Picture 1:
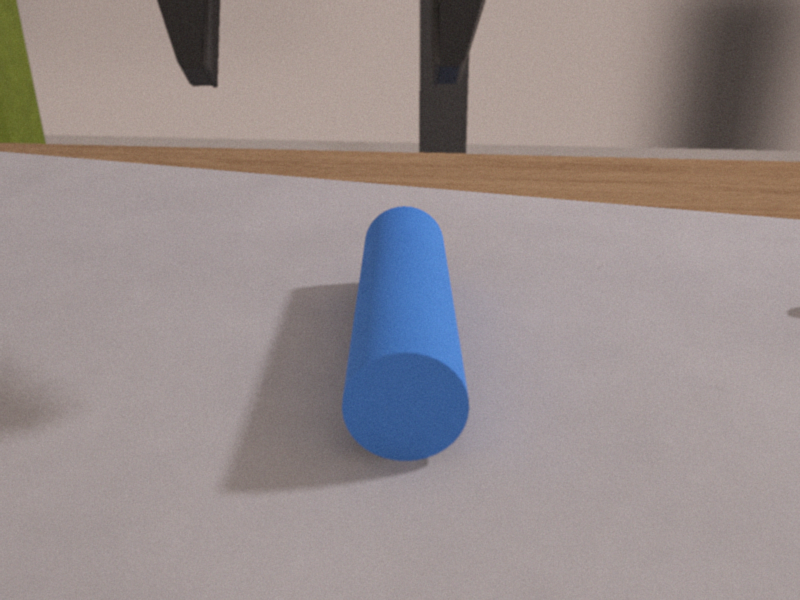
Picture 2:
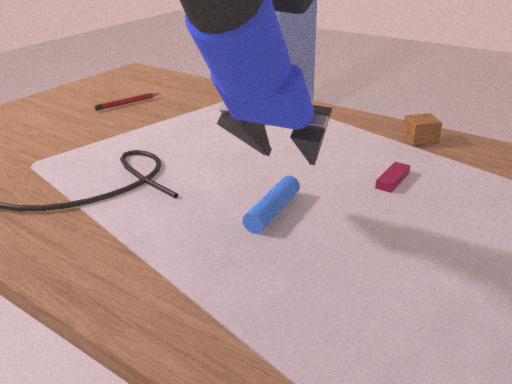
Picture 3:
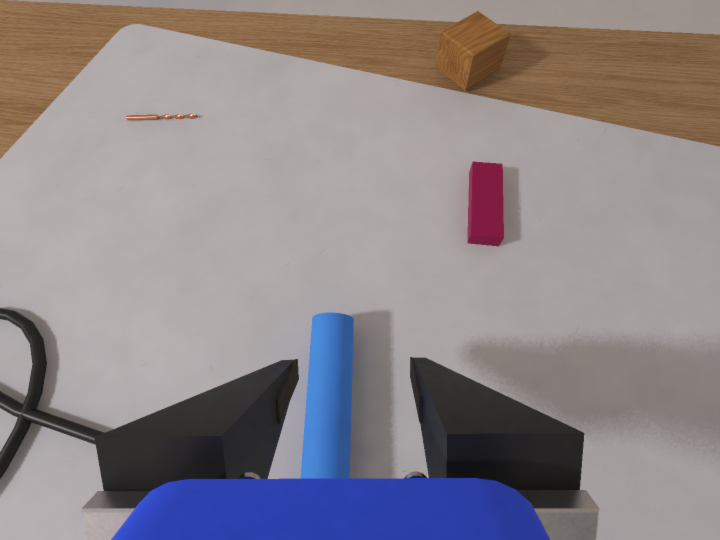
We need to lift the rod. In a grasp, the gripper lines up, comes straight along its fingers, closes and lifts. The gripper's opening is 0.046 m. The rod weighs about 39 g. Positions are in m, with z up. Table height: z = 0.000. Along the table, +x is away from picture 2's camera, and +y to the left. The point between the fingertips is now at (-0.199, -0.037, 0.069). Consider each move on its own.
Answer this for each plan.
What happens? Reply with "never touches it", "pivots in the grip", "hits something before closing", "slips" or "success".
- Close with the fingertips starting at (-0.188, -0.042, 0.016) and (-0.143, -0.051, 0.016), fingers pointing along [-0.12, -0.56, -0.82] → hits something before closing
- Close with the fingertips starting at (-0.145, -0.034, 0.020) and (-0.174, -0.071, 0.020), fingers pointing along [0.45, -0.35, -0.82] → slips
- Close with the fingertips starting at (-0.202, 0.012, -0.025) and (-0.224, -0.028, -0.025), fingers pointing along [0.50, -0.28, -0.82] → hits something before closing
